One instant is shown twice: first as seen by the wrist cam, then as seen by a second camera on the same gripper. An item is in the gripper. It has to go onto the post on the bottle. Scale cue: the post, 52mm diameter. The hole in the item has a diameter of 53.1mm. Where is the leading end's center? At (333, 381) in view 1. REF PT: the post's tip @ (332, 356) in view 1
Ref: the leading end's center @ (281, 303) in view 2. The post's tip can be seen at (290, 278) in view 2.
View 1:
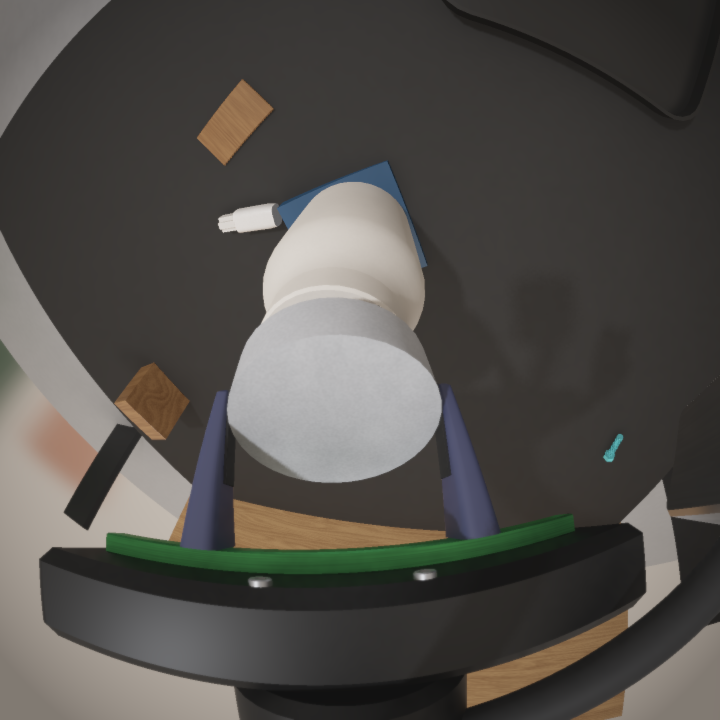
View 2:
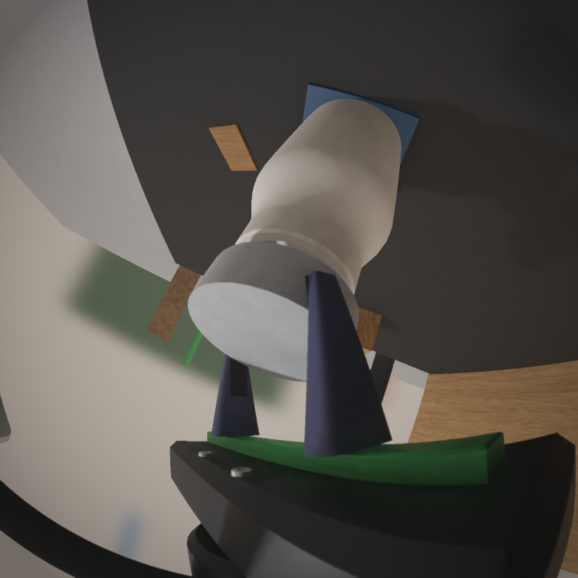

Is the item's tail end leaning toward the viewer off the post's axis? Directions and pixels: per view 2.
yes

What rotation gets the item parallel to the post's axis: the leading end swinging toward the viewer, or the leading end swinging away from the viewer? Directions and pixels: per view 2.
toward

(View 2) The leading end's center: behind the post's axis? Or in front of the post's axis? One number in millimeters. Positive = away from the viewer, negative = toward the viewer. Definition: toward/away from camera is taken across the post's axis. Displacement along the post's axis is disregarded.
-1.6

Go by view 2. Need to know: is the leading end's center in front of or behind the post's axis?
in front
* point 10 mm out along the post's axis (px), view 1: (328, 376)
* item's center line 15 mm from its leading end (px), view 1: (334, 418)
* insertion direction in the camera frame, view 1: [0.04, -0.64, 0.77]
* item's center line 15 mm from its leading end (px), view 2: (266, 336)
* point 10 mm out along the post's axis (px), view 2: (281, 299)
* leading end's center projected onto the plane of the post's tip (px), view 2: (292, 277)
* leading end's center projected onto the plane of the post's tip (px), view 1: (337, 356)
